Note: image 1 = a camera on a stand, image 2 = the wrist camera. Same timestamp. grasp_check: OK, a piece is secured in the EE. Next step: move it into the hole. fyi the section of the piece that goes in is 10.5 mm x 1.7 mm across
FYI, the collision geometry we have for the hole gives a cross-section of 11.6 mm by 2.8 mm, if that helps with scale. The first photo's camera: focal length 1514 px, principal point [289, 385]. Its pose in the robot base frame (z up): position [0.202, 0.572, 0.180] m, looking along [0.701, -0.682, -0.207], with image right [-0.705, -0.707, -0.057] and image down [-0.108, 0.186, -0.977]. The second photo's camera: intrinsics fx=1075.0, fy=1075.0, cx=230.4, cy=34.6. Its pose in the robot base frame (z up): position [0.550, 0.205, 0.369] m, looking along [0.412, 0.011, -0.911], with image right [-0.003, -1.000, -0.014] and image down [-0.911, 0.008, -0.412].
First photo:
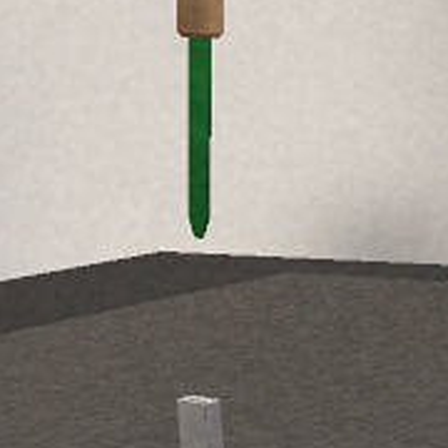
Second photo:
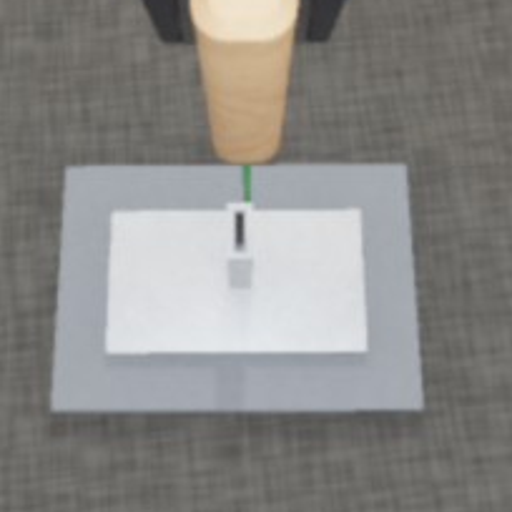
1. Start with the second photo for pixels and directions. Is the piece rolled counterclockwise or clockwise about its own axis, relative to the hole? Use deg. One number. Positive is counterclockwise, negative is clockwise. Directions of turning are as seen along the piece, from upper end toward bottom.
0
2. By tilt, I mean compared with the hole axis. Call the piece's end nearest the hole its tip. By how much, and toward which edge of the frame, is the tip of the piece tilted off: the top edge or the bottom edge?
7° toward the top edge
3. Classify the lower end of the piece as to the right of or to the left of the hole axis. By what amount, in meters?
0.0021 m right
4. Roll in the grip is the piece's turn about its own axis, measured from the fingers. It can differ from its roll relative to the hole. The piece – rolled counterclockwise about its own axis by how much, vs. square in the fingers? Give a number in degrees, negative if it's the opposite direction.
0
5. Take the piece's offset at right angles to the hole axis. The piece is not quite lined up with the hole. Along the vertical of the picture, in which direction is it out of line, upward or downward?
Downward
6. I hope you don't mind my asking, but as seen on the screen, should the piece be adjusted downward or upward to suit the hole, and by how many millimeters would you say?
Upward, 4.2 mm
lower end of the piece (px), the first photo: [198, 238]
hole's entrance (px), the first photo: [198, 399]
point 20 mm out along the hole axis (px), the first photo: [194, 347]
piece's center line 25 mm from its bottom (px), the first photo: [199, 170]
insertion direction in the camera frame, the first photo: [0.06, 0.98, 0.21]
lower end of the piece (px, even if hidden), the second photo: [246, 184]
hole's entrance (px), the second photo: [239, 230]
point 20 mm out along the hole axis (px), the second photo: [239, 212]
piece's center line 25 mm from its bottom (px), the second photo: [246, 165]
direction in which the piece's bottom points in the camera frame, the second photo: [0.02, 0.30, 0.95]
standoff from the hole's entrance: 0.0612 m
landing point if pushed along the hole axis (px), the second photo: [246, 244]
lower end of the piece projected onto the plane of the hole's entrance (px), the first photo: [209, 399]
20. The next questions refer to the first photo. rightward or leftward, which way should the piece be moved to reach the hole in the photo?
leftward
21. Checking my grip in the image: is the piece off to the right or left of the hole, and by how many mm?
Right, 4.3 mm
